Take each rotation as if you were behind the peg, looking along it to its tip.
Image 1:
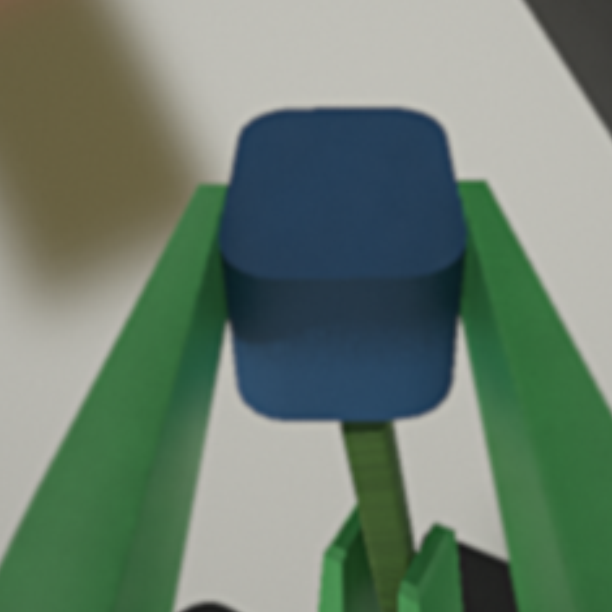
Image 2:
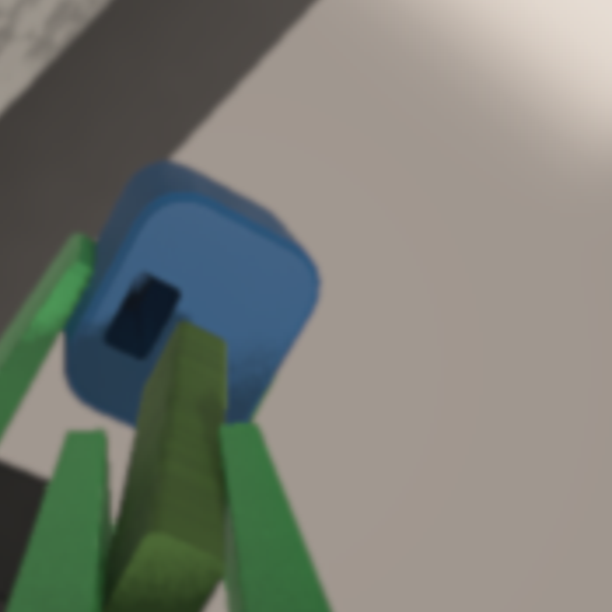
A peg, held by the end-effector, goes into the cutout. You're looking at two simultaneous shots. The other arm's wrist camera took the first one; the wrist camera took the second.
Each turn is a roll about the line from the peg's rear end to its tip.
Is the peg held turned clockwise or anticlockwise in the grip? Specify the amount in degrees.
clockwise, 28.0 degrees
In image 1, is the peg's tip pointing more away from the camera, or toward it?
toward
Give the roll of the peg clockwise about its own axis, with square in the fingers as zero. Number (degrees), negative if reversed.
+28.0
